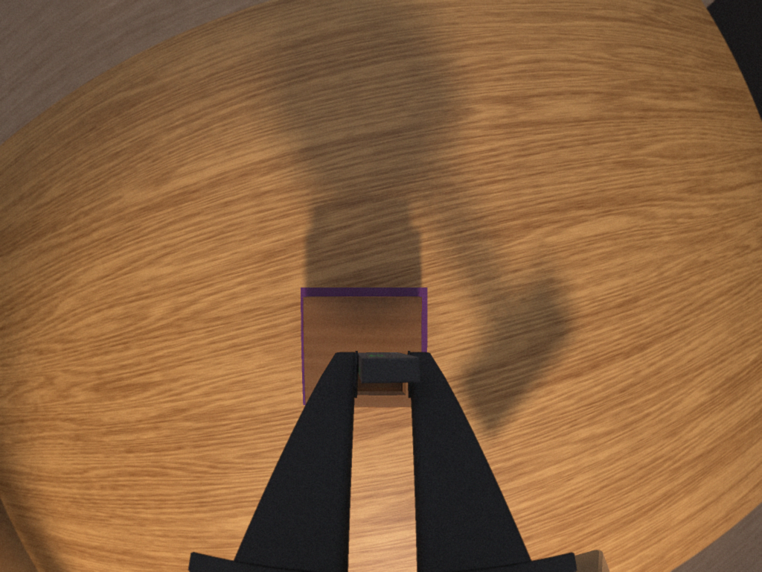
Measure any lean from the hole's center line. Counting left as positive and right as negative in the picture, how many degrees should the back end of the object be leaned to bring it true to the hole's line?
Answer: 5°
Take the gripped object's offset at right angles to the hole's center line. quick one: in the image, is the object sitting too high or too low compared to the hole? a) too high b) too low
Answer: a
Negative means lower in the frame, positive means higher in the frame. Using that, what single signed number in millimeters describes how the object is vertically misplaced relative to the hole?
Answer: +13.9 mm
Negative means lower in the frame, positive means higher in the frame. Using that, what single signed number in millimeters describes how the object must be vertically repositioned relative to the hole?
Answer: -13.9 mm
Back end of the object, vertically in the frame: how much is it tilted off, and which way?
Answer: 7°, up
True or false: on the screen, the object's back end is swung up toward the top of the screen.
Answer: True
